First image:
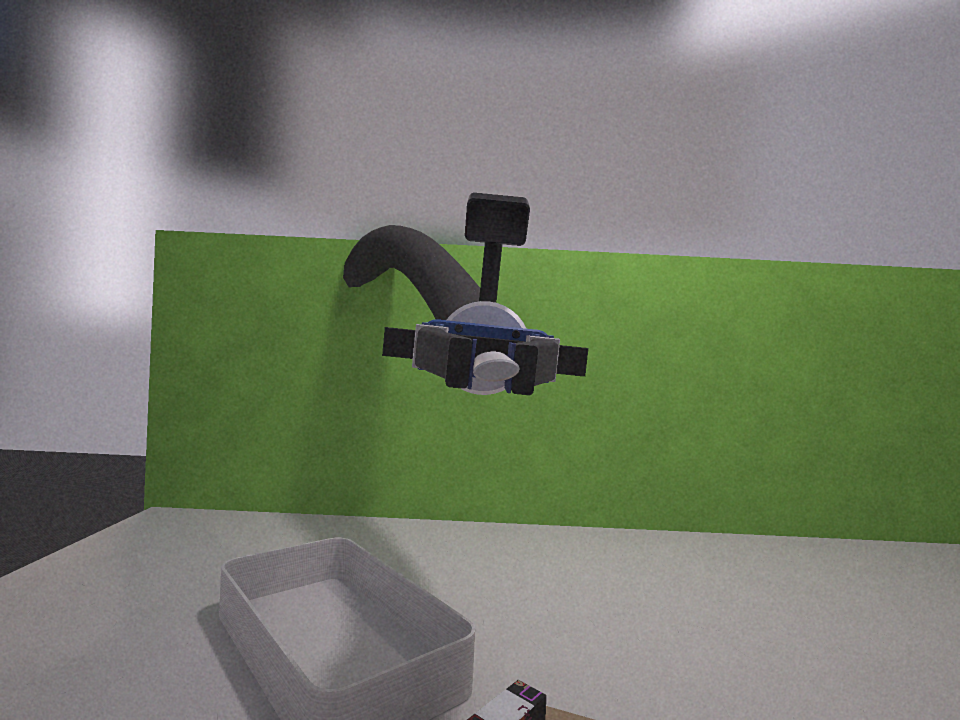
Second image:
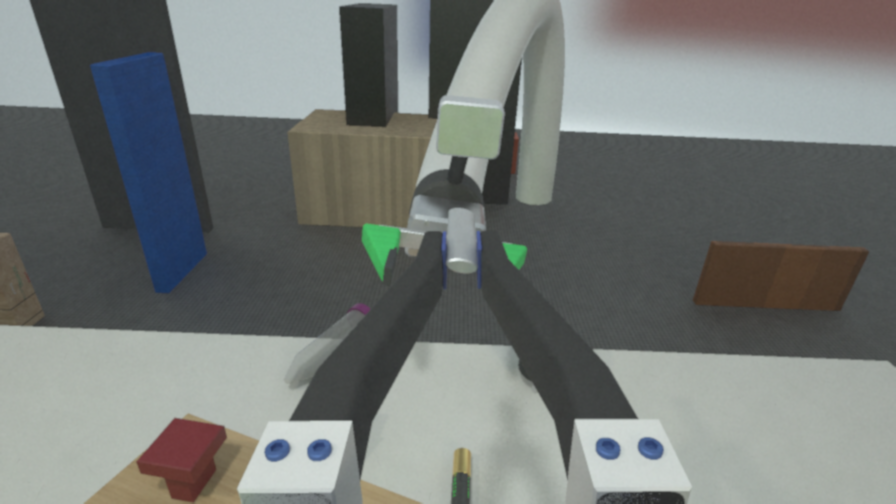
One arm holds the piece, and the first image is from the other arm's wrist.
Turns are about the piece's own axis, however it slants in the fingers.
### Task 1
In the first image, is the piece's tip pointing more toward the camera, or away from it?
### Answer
toward
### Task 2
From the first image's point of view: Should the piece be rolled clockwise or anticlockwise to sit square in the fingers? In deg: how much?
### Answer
11.4° clockwise
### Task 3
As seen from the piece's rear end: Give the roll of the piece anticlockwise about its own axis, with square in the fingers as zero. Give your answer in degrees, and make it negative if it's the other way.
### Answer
-11.4
